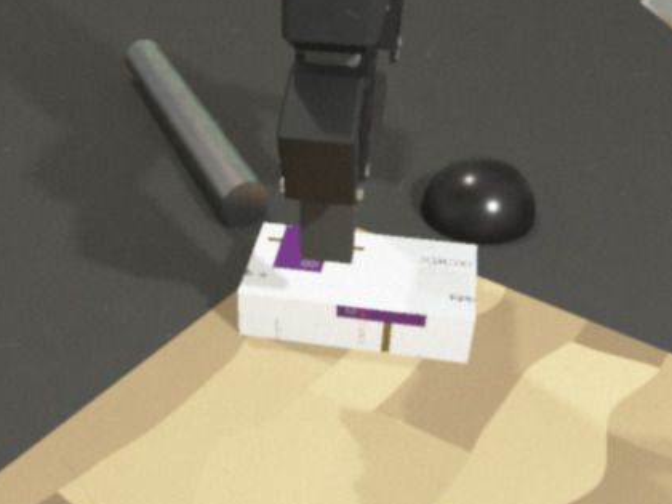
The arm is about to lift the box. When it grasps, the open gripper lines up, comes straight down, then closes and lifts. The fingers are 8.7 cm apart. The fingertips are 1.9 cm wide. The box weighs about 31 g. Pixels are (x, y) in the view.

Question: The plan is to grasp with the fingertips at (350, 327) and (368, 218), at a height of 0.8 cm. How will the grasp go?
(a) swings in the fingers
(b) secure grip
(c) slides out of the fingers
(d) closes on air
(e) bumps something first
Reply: e
